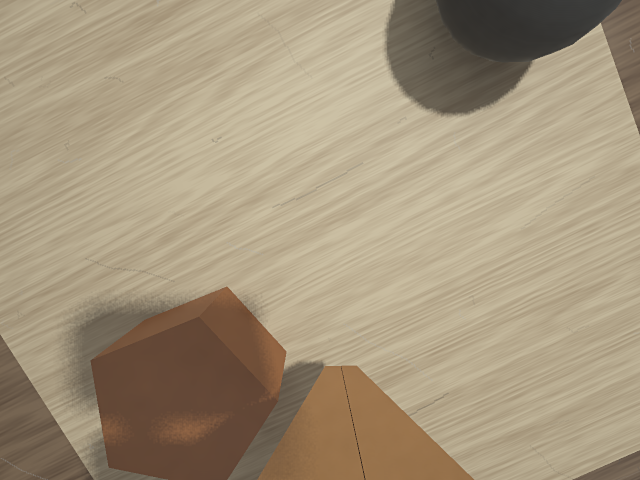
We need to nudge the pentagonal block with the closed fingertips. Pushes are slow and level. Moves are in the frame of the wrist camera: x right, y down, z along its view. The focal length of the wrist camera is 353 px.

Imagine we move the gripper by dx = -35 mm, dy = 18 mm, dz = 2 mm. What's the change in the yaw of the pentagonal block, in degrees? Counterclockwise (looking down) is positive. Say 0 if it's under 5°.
-15

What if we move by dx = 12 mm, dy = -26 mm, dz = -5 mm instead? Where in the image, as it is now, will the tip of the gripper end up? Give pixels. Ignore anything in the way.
(374, 316)

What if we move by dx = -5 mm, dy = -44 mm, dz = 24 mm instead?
(326, 263)
